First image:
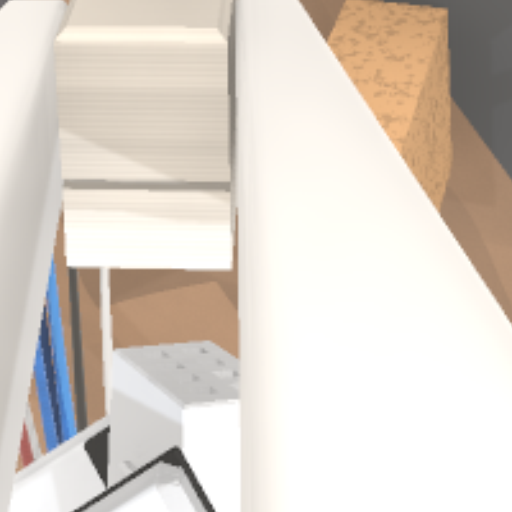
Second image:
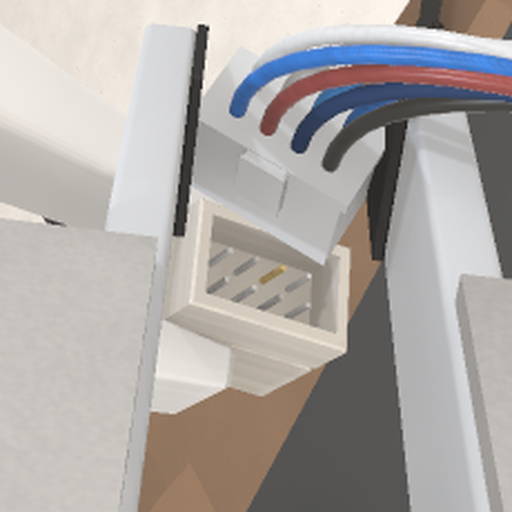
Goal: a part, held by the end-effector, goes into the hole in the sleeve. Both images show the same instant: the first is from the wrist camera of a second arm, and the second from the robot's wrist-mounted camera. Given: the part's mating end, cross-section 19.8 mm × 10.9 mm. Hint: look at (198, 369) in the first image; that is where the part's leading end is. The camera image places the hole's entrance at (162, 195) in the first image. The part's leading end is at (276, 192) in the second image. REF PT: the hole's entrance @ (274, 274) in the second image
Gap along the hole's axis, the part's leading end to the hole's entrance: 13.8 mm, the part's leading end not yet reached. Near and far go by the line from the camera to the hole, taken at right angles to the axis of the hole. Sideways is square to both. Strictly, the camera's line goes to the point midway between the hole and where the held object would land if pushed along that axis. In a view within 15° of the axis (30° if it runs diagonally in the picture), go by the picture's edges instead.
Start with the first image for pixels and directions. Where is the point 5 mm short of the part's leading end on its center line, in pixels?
(197, 425)
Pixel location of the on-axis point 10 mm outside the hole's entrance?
(165, 281)
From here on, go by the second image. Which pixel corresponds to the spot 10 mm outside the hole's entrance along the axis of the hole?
(314, 249)
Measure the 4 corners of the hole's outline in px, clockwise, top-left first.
(213, 214), (340, 256), (336, 334), (205, 292)
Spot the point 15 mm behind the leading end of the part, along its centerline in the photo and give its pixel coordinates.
(289, 138)
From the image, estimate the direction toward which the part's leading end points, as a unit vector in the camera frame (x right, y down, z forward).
[-0.05, 0.56, 0.83]
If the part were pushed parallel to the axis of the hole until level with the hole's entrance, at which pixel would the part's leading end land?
(224, 229)
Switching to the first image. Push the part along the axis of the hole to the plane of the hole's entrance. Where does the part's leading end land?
(195, 246)
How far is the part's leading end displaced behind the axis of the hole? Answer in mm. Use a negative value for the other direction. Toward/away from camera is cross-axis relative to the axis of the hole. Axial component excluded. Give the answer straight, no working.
-8.6
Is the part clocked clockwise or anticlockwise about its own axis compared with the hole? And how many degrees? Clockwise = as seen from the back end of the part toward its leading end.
Clockwise, 26 degrees
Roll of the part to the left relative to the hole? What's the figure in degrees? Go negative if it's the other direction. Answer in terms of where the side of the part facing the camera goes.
-26
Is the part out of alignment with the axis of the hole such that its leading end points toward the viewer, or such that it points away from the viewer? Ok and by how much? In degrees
Away, 25 degrees
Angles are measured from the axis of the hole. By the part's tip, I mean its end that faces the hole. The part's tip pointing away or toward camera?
away
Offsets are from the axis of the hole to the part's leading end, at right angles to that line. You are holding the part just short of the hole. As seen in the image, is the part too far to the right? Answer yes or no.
Yes
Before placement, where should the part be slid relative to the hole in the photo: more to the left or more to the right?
It should be slid more to the left.
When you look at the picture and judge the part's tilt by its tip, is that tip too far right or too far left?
The tip is too far right.
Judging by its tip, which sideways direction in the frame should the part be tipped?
Left
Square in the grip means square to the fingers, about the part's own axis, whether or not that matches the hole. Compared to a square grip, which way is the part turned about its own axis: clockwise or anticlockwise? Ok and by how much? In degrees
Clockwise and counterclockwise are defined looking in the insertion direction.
Clockwise, 26 degrees
